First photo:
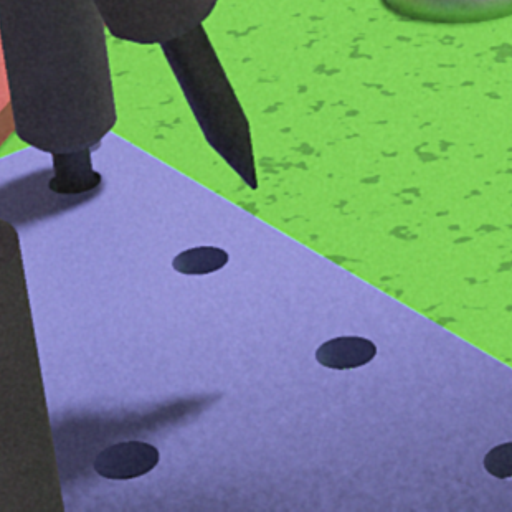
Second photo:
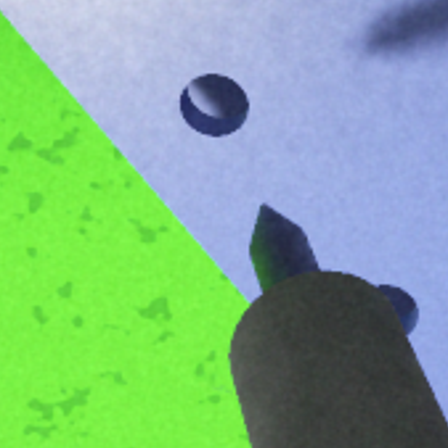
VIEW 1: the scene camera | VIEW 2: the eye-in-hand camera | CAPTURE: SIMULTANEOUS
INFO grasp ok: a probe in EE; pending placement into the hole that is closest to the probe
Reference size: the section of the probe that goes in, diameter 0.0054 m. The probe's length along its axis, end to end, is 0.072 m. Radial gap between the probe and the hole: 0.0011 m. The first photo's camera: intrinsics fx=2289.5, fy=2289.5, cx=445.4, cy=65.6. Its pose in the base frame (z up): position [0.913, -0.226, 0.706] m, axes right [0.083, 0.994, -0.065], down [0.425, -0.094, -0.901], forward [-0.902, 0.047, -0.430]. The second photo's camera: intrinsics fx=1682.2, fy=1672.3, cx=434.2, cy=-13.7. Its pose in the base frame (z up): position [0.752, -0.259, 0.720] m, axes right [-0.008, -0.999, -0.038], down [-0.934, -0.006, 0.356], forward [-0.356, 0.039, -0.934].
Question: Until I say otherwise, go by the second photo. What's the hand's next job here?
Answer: Tilt the probe's tail end 16 degrees left and 7 degrees to the far side, pivoting on its tip. Shift the probe 8.0 mm left and 3.5 mm to the far side. Then slide it straight in.
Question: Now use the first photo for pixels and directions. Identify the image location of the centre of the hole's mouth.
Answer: [345, 352]
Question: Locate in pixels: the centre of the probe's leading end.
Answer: [255, 188]
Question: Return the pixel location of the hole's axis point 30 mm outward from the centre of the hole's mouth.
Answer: [324, 133]
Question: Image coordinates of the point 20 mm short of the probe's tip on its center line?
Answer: [186, 45]
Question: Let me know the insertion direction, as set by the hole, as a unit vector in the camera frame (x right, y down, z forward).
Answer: [0.06, 0.90, 0.43]
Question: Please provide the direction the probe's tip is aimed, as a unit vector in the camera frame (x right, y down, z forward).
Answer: [0.35, 0.83, 0.44]
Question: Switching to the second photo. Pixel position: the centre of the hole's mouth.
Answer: [214, 105]
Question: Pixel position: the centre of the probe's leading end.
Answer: [263, 207]
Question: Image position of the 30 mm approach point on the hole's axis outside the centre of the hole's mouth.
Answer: [161, 243]
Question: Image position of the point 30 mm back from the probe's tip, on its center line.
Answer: [326, 378]
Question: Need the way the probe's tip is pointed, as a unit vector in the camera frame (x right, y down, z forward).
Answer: [-0.26, -0.33, 0.91]
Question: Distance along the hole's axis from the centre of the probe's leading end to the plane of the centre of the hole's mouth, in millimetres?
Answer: 24.1 mm
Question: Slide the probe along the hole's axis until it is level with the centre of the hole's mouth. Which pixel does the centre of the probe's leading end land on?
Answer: [293, 100]
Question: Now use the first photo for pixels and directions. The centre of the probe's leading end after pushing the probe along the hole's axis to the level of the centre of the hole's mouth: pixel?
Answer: [275, 362]
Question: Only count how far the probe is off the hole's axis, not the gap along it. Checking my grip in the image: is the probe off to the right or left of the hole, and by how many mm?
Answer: Left, 8.7 mm
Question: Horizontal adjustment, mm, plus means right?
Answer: 8.7 mm
